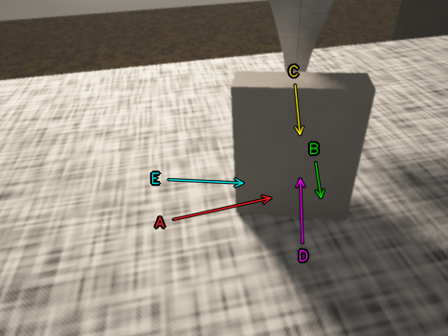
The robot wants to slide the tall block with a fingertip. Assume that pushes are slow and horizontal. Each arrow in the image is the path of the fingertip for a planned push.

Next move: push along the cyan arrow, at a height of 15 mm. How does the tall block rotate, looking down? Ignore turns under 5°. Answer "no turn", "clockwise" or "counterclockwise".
no turn
